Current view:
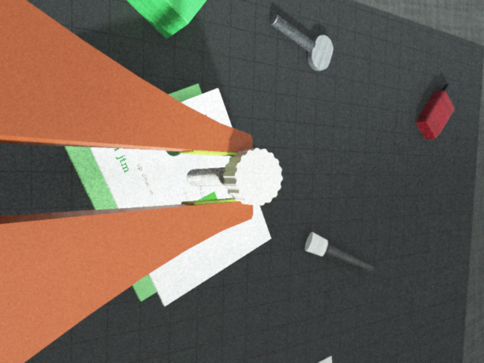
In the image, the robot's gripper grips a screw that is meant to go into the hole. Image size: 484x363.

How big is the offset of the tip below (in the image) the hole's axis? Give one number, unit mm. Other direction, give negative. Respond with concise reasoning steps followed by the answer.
Tip at (194, 177), hole at (174, 146)
Gap along the axis ≈ 18.0 mm
Pushed straight in, it lands at (174, 174)
Its miss has a component of 28.5 px down in the image
Scale that way ≈ 2.66 px/mm
Offset = 28.5 / 2.66 = 10.7 mm
Final answer: 10.7

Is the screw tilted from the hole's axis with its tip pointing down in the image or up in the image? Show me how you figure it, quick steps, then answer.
Tip at (194, 177)
30 mm back along its center line: (240, 177)
If it were straight, that would be at (239, 183)
The difference has a component of 6.4 px up in the image
At about 3.67 px/mm, that's 6.4 / 3.67 = 1.7 mm
Its back end leans asin(1.7 / 30) = 3° that way, so its tip points down in the image
Final answer: down

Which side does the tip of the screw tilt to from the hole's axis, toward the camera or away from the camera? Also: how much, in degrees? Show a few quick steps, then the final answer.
Tip at (194, 177)
30 mm back along its center line: (240, 177)
If it were straight, that would be at (239, 183)
The difference has a component of 0.3 px away from the camera
At about 3.14 px/mm, that's 0.3 / 3.14 = 0.1 mm
Its back end leans asin(0.1 / 30) = 0° that way
Final answer: 0°
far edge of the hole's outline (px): (183, 147)
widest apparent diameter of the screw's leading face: 17 px
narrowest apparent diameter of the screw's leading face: 16 px
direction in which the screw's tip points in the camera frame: [-0.53, -0.01, 0.85]
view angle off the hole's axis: 21°
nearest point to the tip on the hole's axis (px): (194, 145)
